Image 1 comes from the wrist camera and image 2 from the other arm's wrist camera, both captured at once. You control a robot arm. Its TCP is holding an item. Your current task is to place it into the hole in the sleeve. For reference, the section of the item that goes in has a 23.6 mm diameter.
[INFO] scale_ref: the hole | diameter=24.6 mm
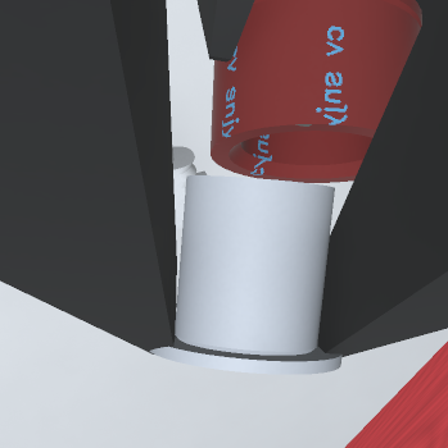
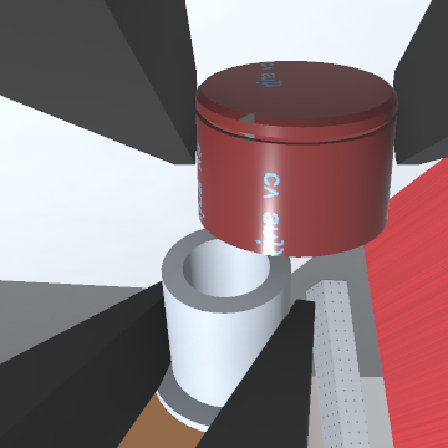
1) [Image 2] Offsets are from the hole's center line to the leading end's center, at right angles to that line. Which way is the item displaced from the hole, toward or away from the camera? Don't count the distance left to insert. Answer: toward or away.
toward
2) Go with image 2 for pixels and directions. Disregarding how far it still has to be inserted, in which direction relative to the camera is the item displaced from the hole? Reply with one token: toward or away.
toward
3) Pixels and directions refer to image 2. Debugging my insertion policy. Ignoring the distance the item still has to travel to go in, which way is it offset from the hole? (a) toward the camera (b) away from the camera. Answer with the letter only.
a
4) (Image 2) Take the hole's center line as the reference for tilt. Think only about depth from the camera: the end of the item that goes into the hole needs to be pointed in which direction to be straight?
Away from the camera
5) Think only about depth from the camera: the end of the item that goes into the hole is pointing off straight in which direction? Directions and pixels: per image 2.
Toward the camera
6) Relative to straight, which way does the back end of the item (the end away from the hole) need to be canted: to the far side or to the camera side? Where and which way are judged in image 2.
Camera side
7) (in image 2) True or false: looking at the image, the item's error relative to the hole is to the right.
False
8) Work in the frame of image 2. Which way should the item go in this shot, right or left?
It should go right.
